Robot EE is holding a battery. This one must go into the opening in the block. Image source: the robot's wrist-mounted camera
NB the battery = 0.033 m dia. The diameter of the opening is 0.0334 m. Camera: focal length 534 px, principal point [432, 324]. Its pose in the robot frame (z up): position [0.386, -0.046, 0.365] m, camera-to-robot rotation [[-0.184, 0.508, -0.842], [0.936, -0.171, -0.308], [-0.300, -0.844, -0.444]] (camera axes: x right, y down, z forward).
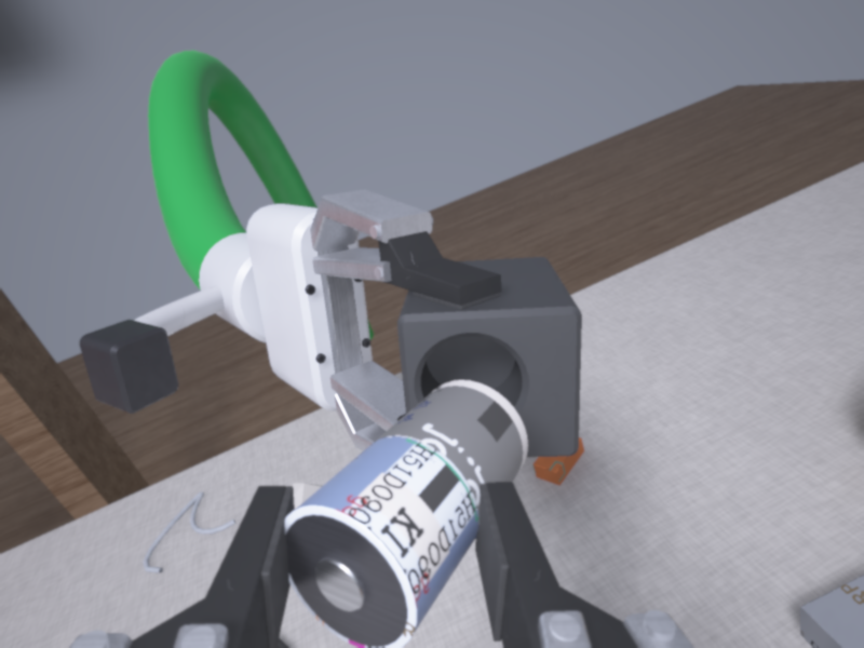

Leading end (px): [473, 432]
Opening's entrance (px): [471, 386]
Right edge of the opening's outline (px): [522, 385]
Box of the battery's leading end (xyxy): [423, 379, 527, 483]
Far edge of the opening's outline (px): [472, 430]
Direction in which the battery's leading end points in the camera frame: [0.48, -0.31, 0.82]
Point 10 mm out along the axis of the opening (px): [471, 400]
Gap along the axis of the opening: 23 mm
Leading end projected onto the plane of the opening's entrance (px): [472, 395]

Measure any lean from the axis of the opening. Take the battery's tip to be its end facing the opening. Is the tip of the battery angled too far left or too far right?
Too far right

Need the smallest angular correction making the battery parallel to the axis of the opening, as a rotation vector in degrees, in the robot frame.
[-5, 7, 24]

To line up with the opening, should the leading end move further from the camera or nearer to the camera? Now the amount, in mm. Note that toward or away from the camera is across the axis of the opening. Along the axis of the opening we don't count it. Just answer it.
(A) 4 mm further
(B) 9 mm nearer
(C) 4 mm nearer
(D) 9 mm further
C

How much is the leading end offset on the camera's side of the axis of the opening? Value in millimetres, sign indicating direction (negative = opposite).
-4

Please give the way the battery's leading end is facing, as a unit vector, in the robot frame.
[-0.94, 0.25, -0.25]

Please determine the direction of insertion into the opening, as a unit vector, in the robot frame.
[-0.97, -0.18, -0.14]
